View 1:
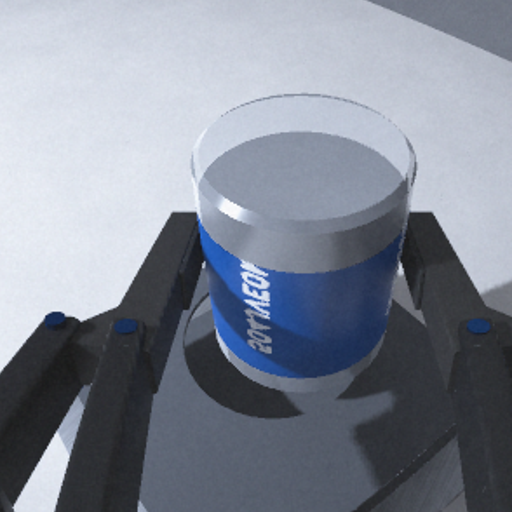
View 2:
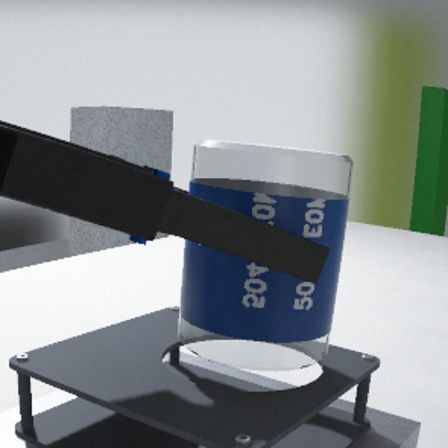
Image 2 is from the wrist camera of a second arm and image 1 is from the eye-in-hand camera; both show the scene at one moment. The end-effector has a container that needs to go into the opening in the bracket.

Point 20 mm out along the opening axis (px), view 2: (246, 308)
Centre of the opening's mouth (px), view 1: (274, 337)
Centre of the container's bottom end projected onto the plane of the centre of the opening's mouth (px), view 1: (300, 336)
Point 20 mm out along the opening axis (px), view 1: (271, 303)
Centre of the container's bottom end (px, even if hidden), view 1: (300, 322)
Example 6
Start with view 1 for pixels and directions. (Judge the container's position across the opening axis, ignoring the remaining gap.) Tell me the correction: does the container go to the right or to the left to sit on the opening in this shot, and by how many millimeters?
To the left, 8.8 millimeters
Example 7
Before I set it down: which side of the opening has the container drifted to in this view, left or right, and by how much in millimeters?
Right, 8.8 millimeters
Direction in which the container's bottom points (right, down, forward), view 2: [-0.09, 0.93, 0.35]
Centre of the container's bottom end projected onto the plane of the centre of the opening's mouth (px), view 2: (250, 367)
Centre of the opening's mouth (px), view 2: (242, 359)
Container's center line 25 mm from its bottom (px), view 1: (301, 273)
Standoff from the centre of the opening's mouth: 8.7 mm
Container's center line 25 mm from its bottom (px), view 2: (260, 277)
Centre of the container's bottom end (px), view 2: (252, 345)
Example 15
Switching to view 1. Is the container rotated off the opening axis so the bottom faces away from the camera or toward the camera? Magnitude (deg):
Toward, 2°
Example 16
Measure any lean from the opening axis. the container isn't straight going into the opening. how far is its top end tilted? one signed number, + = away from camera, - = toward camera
+2°
